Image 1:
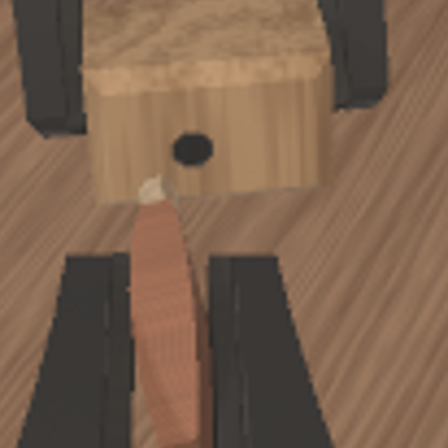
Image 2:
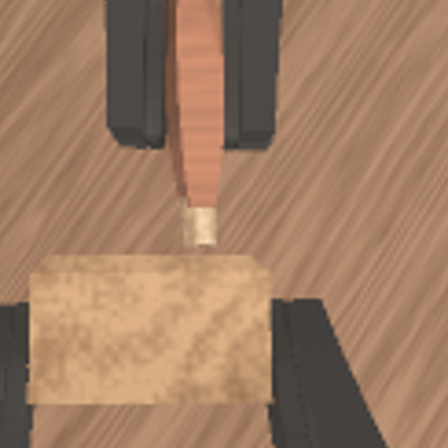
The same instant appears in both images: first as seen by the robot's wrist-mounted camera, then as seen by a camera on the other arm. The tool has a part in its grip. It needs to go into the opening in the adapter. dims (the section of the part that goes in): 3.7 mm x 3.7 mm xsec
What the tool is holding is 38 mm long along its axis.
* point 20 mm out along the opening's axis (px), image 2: (165, 92)
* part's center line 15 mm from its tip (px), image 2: (195, 125)
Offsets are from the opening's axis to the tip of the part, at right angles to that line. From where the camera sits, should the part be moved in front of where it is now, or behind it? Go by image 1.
in front
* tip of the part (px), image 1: (158, 191)
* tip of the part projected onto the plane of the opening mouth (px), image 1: (157, 182)
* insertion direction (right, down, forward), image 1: [-0.04, -0.43, 0.90]
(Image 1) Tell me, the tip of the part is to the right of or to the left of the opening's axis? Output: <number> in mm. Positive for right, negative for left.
-4.1
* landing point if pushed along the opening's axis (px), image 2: (199, 258)
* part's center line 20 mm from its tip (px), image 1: (170, 317)
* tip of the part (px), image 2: (199, 245)
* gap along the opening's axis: 1.5 mm
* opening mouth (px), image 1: (192, 150)
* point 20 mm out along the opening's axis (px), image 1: (205, 269)
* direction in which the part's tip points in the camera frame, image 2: [0.03, 0.97, -0.23]
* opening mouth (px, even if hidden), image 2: (167, 257)
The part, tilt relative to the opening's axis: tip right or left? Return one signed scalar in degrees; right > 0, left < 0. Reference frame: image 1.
-1
